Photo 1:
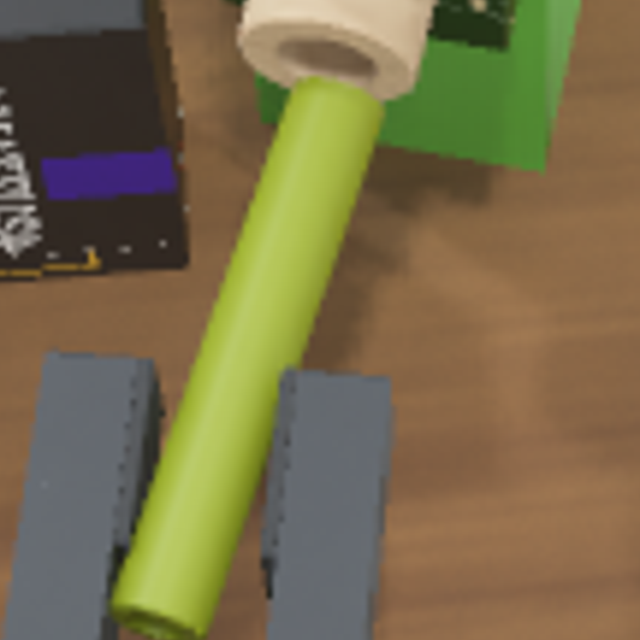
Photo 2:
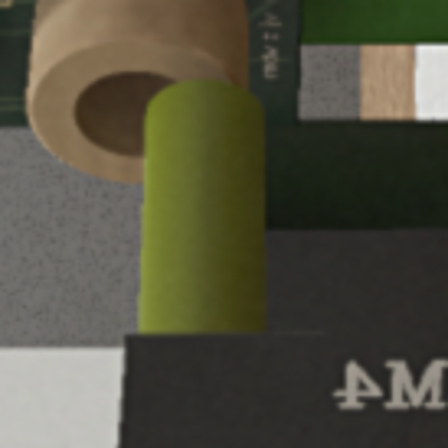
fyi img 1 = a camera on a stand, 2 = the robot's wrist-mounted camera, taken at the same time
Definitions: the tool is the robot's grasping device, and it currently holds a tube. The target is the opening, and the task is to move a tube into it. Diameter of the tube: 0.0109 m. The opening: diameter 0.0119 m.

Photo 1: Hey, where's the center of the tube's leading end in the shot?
(338, 101)

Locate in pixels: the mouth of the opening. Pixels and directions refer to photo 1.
(326, 62)

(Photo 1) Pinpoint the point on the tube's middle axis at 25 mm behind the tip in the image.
(271, 295)

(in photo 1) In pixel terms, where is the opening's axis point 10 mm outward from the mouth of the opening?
(306, 141)

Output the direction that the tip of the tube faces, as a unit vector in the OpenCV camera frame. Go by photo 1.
[0.29, -0.86, 0.43]

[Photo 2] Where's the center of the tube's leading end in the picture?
(205, 116)

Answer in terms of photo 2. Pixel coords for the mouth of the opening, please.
(137, 115)

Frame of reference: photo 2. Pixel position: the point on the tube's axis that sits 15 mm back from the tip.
(203, 252)

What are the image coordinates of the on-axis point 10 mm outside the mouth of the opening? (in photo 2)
(134, 197)

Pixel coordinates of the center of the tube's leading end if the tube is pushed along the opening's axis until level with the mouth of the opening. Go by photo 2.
(205, 104)

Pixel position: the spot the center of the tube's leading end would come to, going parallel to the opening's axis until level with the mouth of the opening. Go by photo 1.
(341, 89)

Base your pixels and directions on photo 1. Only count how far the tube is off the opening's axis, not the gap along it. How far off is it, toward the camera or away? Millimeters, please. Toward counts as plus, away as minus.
-6 mm

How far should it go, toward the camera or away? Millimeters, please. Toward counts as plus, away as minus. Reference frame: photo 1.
+6 mm

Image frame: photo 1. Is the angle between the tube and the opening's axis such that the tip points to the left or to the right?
right

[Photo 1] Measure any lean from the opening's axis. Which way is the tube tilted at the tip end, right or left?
Right

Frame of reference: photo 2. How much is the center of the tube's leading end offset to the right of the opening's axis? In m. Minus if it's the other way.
0.006
